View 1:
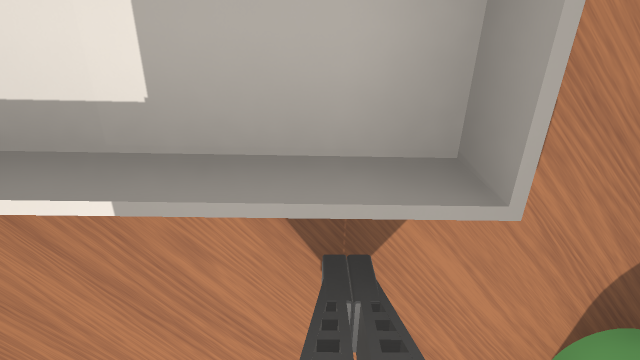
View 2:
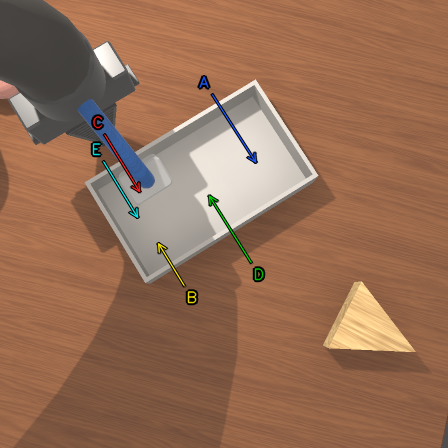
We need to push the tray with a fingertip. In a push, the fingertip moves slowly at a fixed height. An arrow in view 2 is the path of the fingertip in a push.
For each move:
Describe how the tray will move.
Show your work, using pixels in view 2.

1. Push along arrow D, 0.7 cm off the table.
Center of mass: [202, 184]
Path: [251, 262] to [209, 196]
The line of the push goes through the center of mass.
That leaves almost no lever to turn it.
Answer: It slides along with almost no turn.
